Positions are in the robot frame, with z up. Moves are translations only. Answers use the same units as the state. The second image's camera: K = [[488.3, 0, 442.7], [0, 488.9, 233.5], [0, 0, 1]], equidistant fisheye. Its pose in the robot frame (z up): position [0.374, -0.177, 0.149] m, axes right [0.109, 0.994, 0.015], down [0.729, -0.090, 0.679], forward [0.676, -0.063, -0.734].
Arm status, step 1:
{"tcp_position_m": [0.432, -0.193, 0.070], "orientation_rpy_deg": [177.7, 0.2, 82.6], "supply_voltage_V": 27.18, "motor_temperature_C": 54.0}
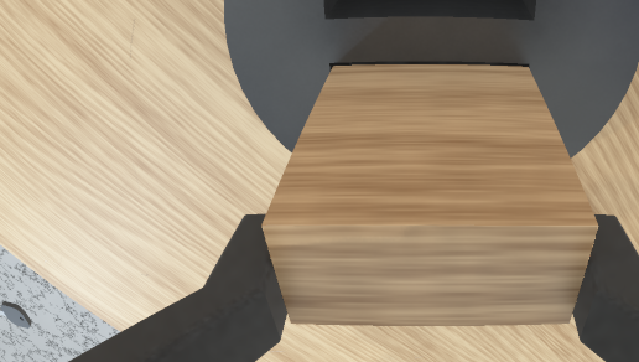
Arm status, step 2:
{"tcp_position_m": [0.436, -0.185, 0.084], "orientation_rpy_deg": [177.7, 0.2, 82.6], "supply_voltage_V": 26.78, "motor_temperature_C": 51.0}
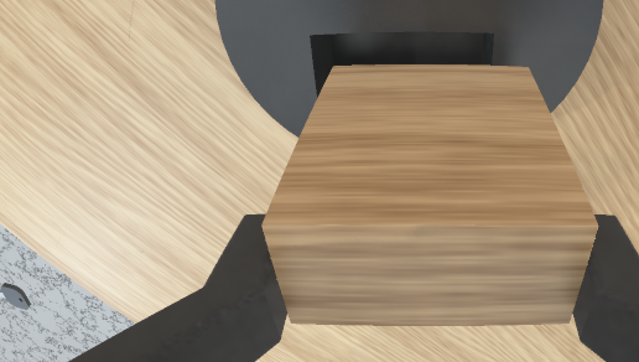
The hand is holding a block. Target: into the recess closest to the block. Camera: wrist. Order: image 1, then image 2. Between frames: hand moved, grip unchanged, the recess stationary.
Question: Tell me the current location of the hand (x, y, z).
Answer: [0.436, -0.185, 0.084]
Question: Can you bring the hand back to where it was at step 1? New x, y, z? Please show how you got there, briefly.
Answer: Now at [0.436, -0.185, 0.084]
Move by [-0.004, -0.008, -0.014]
x: 0.436 - 0.004 = 0.432
y: -0.185 - 0.008 = -0.193
z: 0.084 - 0.014 = 0.070
=> [0.432, -0.193, 0.070]
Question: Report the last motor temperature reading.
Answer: 51.0 C
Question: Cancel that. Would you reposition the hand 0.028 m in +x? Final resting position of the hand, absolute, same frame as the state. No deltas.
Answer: [0.464, -0.185, 0.084]
